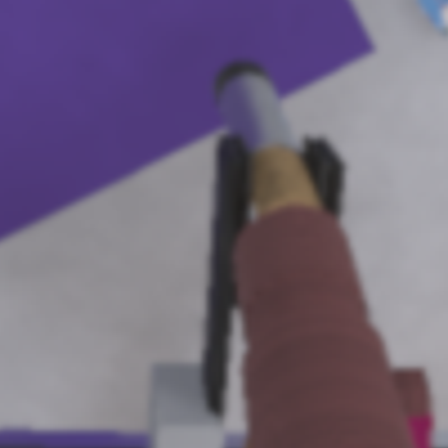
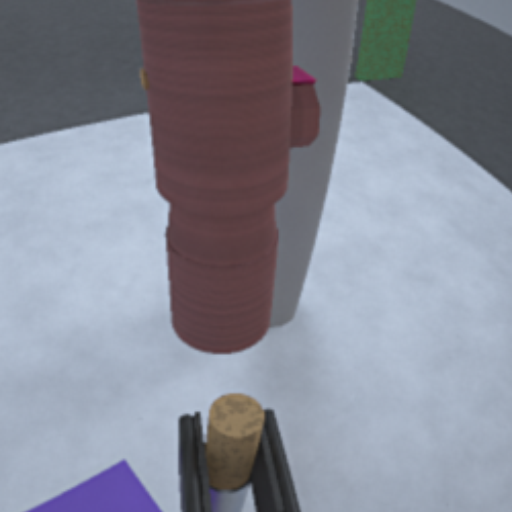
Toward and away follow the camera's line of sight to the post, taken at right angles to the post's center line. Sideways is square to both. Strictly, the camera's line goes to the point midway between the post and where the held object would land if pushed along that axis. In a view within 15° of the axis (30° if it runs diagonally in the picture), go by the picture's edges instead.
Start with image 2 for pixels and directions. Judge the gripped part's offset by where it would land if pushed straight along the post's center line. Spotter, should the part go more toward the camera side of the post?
Yes
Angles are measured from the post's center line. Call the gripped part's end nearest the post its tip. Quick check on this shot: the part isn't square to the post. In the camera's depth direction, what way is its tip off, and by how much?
Away from the camera, 3°
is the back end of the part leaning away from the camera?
no
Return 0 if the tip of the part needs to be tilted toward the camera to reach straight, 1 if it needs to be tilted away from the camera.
0
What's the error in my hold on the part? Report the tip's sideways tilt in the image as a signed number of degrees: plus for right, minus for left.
2°
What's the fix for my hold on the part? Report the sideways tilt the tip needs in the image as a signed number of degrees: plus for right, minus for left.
-2°
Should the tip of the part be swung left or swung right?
It should be swung left.
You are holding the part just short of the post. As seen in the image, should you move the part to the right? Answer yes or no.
Yes
